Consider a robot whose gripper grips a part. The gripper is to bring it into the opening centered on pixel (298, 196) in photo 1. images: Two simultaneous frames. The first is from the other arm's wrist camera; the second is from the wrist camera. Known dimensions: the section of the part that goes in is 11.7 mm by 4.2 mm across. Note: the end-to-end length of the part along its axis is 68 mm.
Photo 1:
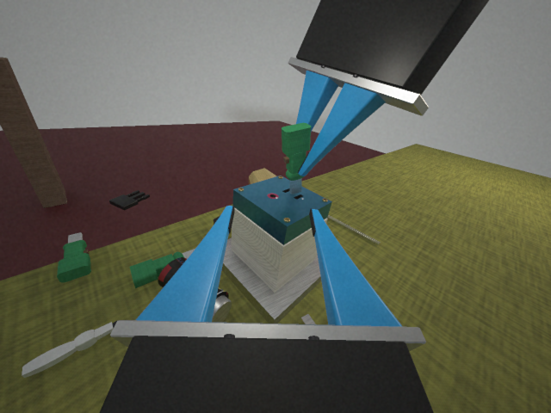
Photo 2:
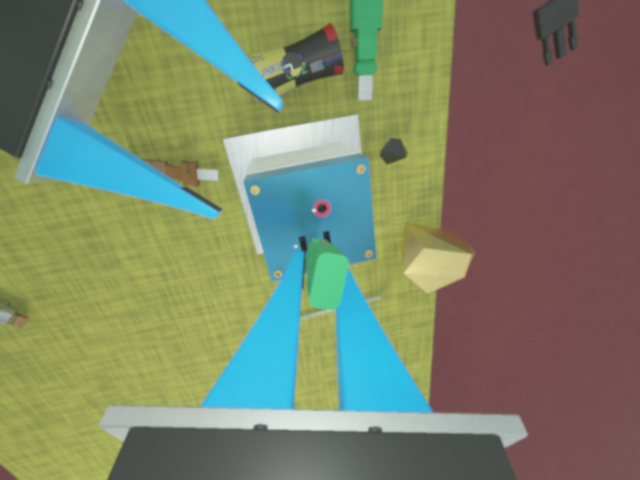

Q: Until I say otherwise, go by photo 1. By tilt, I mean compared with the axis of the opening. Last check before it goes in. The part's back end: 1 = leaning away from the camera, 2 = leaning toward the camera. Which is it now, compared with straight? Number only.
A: 2

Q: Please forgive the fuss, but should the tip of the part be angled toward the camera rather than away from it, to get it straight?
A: Yes

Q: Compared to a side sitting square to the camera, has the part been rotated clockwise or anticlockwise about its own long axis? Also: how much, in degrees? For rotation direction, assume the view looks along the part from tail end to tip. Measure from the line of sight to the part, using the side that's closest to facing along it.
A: Can't tell exactly from this view: somewhere between 17.0 deg anticlockwise and 58.0 deg anticlockwise. A closer look or another angle would help.

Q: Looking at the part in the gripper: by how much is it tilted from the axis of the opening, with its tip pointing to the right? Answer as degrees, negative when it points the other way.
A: 8.3

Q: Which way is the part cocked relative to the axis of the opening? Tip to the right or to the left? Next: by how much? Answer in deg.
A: right, 8.3 deg

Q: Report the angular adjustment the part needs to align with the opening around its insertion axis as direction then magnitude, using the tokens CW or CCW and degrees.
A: CCW 22.4

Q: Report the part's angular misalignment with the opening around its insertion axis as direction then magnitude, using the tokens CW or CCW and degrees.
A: CW 22.4

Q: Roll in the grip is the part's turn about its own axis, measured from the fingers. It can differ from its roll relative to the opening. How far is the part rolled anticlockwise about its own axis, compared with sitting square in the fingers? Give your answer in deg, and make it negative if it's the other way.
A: -8.6

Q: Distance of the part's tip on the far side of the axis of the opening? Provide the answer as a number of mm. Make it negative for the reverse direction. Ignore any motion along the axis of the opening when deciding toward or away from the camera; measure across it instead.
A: 5.1
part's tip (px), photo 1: (295, 192)
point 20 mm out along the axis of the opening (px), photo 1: (302, 178)
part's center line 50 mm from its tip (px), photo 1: (296, 147)
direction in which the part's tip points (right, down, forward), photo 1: [0.06, 0.77, 0.64]
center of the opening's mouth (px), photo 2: (303, 244)
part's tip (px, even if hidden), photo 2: (313, 246)
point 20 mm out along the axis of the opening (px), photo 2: (306, 259)
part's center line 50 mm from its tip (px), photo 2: (323, 269)
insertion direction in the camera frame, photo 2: [-0.15, -0.42, 0.90]
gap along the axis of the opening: 2.1 mm
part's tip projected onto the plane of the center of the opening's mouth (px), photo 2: (313, 245)
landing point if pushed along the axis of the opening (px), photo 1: (295, 193)

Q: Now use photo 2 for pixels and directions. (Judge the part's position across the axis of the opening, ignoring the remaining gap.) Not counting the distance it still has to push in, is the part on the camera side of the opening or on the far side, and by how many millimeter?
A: On the far side, 2.3 mm.

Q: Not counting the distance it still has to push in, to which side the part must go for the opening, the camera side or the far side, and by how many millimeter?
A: To the camera side, 2.3 mm.
